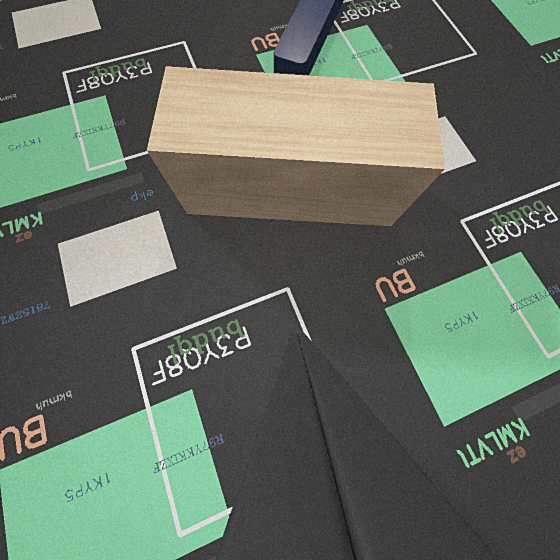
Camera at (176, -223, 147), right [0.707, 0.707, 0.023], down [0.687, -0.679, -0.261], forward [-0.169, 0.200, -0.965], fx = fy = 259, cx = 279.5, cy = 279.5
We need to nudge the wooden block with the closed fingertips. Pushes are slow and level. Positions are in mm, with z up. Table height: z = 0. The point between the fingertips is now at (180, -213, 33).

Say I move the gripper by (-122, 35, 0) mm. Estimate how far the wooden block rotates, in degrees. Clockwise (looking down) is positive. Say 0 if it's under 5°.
23
